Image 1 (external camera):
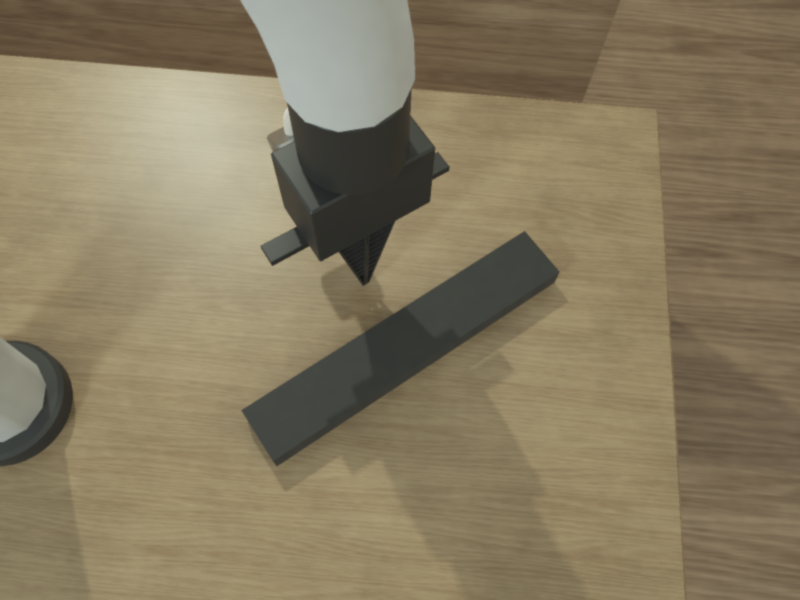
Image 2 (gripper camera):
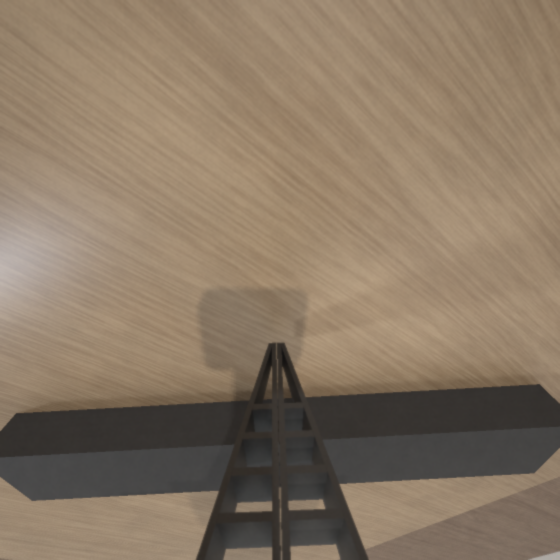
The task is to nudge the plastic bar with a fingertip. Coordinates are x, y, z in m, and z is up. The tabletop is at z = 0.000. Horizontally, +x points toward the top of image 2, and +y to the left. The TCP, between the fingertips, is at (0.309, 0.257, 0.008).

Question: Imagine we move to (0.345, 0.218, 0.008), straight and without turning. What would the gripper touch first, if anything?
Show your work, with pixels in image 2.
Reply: Path of the gripper's tip: (276, 351) to (401, 267)
Height above the table: 0.008 m to 0.008 m
Nothing is in the way.
Answer: Nothing
